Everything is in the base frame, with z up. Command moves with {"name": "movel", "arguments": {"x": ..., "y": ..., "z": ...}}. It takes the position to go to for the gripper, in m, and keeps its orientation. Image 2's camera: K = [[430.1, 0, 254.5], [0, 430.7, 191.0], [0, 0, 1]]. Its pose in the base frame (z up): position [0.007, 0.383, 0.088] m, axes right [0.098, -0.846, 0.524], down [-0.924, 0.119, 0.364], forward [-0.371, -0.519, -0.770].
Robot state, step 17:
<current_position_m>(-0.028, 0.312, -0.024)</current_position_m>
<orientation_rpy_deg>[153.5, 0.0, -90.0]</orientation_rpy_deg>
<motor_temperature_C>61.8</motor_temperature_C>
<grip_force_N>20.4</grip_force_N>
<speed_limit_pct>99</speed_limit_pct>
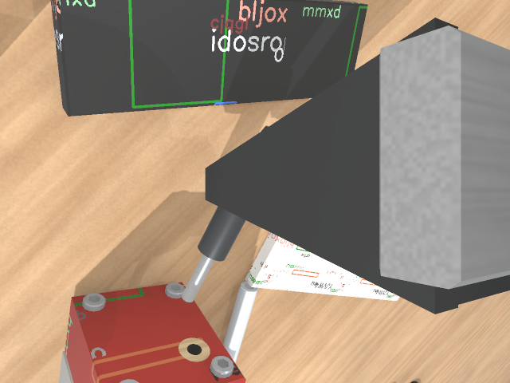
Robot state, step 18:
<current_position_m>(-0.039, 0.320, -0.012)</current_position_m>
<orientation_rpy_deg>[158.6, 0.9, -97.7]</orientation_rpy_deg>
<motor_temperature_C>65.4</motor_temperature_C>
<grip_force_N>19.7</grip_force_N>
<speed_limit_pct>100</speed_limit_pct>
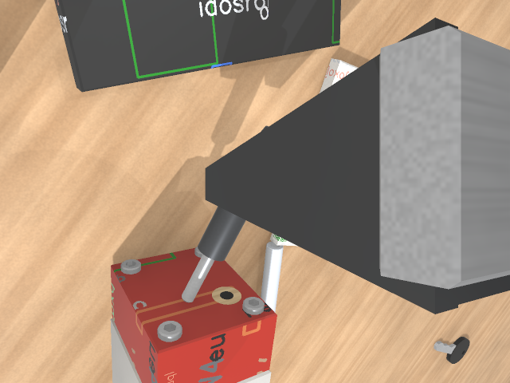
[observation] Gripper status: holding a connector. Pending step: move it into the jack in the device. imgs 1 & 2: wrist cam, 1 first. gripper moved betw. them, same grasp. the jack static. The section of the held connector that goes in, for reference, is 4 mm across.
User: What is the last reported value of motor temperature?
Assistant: 65.4 C
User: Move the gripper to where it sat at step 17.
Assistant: {"name": "movel", "arguments": {"x": -0.028, "y": 0.312, "z": -0.024}}
